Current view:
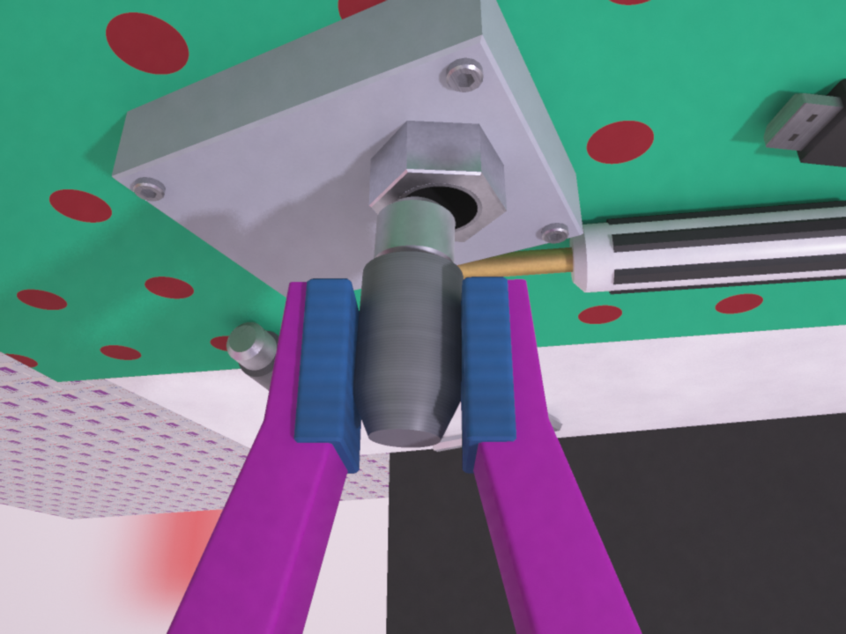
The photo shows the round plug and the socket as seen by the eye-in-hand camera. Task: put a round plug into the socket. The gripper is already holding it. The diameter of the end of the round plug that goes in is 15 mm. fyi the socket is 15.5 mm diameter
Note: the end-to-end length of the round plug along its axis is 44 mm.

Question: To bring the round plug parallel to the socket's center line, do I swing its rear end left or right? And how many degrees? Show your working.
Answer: Tip at [416, 212]
30 mm back along its center line: [408, 357]
If it were straight, that would be at [416, 356]
The difference has a component of 7.4 px left
At about 5.76 px/mm, that's 7.4 / 5.76 = 1.3 mm
Its rear end leans asin(1.3 / 30) = 2° that way, so its tip points right
Answer: 2° right

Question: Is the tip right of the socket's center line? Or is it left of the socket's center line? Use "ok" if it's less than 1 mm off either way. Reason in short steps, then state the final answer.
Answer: Tip at [416, 212], socket at [438, 209]
Gap along the axis ≈ 2.2 mm
Pushed straight in, it lands at [416, 202]
Its miss has a component of 21.9 px left
Scale that way ≈ 5.12 px/mm
Offset = 21.9 / 5.12 = 4.3 mm
Answer: left

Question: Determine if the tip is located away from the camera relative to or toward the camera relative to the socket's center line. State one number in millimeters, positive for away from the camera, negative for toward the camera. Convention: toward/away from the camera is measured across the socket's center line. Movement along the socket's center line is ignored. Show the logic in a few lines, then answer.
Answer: Tip at [416, 212], socket at [438, 209]
Gap along the axis ≈ 2.2 mm
Pushed straight in, it lands at [416, 202]
Its miss has a component of 7.2 px toward the camera
Scale that way ≈ 2.98 px/mm
Offset = 7.2 / 2.98 = 2.4 mm
Answer: -2.4
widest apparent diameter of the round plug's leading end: 54 px
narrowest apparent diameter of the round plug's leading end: 30 px
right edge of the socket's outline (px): [477, 209]
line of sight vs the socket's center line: 55°
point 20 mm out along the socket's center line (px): [439, 300]
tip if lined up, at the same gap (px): [438, 219]
